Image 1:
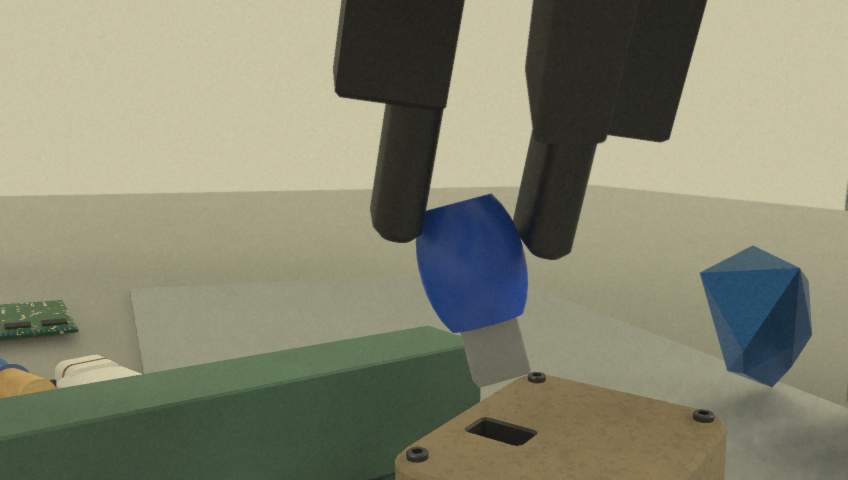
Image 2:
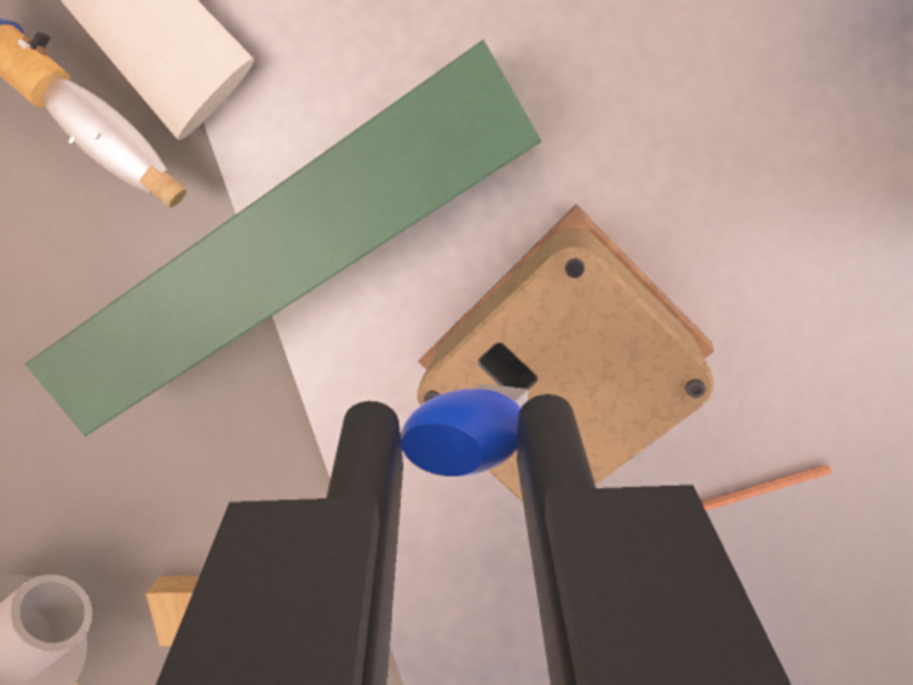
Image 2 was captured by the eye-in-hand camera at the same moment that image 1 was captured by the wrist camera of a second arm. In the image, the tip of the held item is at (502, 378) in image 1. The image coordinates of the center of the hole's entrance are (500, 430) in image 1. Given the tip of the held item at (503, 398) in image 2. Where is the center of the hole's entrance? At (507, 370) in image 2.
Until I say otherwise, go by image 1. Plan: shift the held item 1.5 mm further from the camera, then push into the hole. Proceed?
No. Swing the held item's tail end 14.1° to the right and 8.6° nearer to the camera, pivoting on its leading end. Turn it 44.2° clockwise, as seen from its tail end. Then make that move, and slide it straight in.
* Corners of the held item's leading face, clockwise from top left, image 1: (474, 382), (524, 368), (530, 373), (479, 388)
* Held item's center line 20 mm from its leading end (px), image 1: (478, 286)
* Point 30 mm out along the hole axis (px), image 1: (499, 296)
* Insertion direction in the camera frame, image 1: [0.03, 0.98, 0.20]
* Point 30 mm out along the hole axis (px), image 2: (495, 429)
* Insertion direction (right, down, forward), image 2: [0.16, -0.36, 0.92]
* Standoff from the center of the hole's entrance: 12.6 mm
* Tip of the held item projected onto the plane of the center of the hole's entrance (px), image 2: (507, 376)
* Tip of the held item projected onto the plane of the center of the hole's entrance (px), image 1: (502, 434)

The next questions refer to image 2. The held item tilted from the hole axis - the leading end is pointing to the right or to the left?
Right

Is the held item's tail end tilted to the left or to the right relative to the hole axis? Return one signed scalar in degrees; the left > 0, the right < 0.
13.7
